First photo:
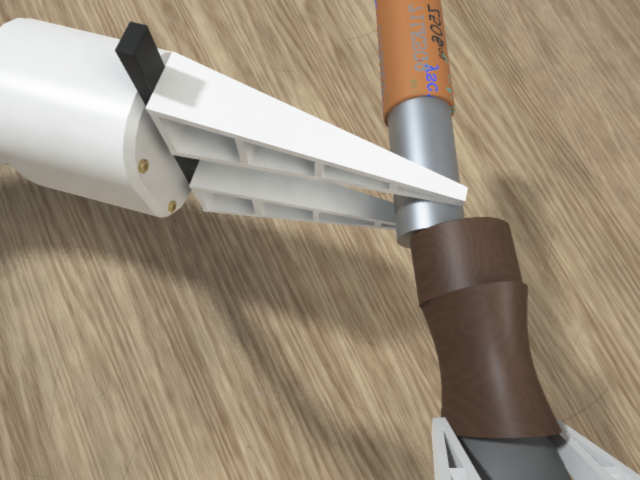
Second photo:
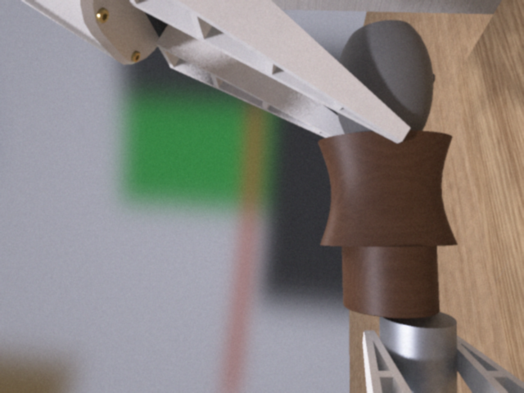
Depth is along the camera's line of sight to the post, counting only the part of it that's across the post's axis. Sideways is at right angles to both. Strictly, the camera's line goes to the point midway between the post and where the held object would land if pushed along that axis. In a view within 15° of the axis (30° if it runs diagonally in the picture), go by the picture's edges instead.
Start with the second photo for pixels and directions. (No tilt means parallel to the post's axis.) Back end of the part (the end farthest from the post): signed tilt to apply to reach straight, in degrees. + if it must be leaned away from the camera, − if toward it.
-3.0°

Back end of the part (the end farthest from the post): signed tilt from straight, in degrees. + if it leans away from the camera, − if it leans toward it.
3.0°

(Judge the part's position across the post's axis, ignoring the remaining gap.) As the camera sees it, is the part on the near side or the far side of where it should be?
the far side

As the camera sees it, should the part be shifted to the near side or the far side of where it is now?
the near side

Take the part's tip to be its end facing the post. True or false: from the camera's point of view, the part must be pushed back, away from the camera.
False

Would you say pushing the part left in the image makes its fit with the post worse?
Yes

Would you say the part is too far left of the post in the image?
Yes

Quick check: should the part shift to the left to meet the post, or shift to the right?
It should shift to the right.

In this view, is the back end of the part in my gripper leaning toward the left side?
Yes
